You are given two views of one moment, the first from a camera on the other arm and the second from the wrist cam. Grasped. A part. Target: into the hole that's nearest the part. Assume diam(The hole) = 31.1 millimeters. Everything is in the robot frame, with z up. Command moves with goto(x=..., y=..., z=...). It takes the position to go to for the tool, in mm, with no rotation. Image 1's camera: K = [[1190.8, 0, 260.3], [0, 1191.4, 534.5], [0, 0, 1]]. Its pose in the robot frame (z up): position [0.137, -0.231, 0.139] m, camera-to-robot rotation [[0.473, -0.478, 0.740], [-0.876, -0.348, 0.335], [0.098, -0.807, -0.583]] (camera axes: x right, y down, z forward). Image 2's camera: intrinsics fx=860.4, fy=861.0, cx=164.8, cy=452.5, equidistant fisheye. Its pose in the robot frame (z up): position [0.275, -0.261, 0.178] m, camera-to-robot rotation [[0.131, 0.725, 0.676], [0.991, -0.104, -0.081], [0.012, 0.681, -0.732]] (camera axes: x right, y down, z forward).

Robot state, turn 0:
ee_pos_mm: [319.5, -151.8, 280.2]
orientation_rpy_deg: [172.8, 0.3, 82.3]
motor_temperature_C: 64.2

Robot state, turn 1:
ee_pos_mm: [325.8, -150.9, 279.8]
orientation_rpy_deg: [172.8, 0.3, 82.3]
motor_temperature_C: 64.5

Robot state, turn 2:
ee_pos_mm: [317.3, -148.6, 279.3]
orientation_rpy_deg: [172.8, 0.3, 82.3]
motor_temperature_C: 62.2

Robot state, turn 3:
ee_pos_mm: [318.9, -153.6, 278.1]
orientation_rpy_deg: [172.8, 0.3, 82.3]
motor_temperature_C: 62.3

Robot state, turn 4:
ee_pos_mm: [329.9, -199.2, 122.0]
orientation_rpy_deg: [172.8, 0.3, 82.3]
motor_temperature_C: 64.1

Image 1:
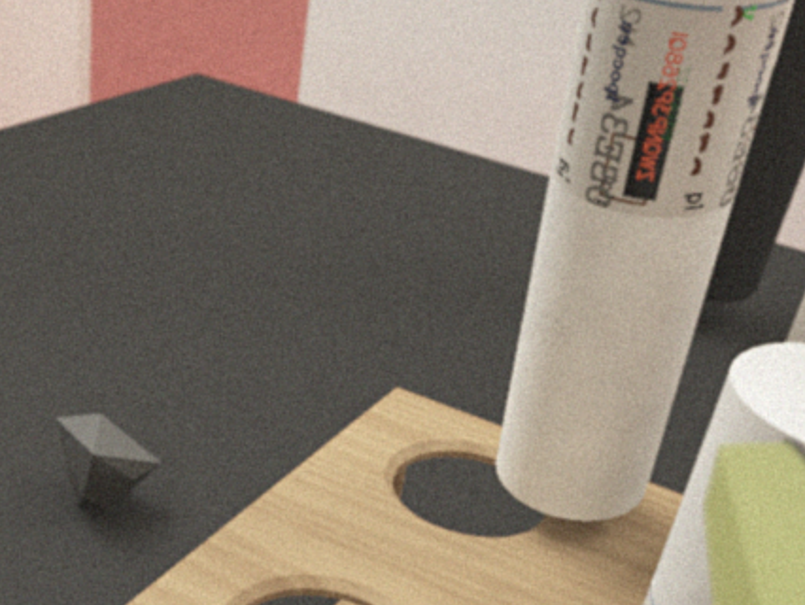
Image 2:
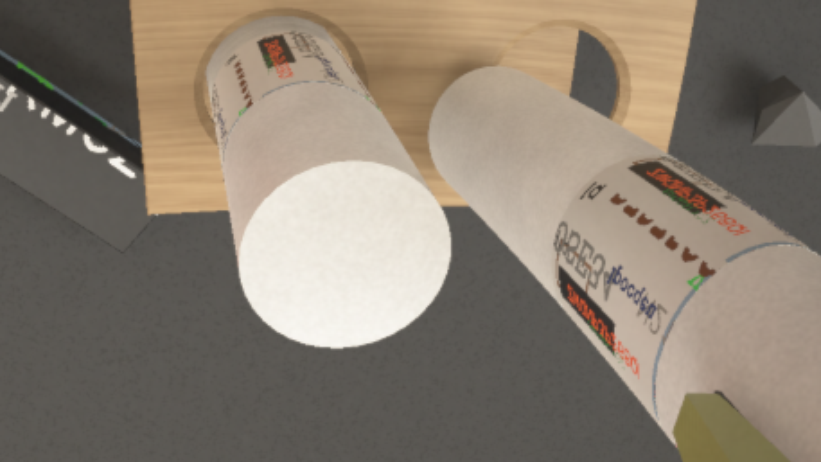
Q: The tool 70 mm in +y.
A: goto(x=329.9, y=-129.2, z=122.0)
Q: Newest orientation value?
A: [172.8, 0.3, 82.3]
